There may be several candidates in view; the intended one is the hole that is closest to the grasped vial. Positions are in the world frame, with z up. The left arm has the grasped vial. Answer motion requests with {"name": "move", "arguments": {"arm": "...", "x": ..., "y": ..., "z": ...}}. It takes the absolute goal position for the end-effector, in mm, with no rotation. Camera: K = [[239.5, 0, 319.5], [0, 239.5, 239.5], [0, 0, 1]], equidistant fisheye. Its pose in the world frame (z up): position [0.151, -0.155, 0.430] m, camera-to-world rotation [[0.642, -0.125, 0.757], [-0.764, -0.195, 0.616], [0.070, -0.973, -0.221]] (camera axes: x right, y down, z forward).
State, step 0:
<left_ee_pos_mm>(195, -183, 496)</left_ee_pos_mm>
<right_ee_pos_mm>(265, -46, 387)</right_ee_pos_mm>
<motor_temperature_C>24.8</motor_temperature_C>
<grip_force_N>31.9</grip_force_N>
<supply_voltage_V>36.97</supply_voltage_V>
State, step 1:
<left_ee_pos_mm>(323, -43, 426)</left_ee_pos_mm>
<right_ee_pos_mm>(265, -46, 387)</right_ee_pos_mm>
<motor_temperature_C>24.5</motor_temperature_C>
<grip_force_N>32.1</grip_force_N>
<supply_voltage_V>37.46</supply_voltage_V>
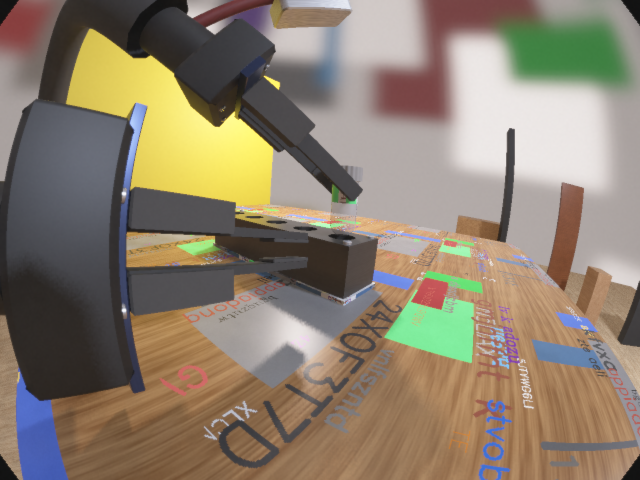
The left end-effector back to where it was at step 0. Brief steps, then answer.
Now at (323, -43, 426)
Move by (-128, -140, 70)
x: 323 - 128 = 195
y: -43 - 140 = -183
z: 426 + 70 = 496
Answer: {"name": "move", "arguments": {"arm": "left", "x": 195, "y": -183, "z": 496}}
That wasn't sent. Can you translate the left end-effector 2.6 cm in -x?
{"name": "move", "arguments": {"arm": "left", "x": 297, "y": -43, "z": 426}}
